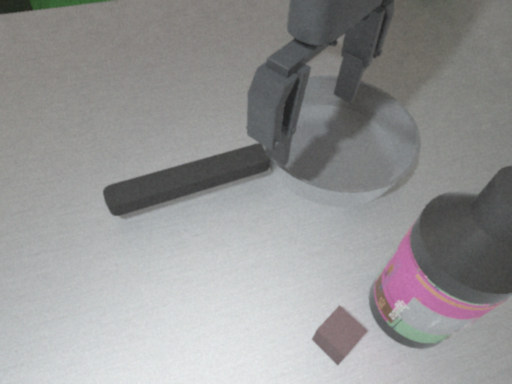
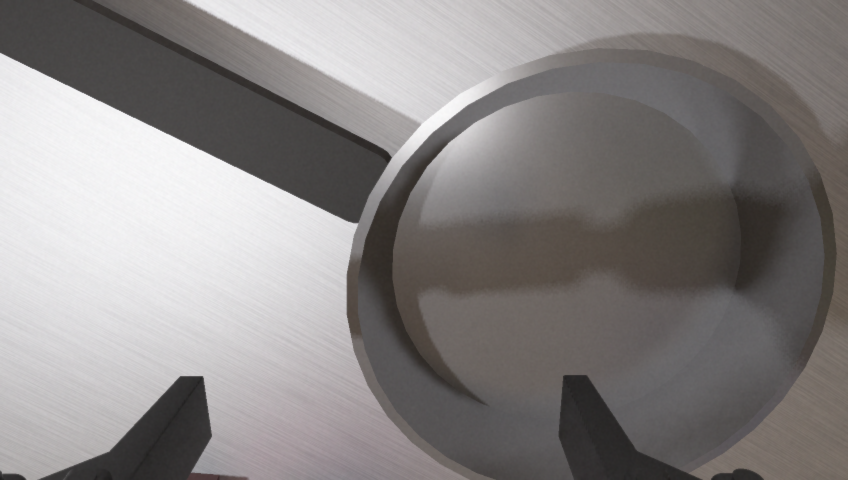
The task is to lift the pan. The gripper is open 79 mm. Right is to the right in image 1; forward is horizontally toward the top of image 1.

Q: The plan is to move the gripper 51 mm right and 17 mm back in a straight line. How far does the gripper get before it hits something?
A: All the way
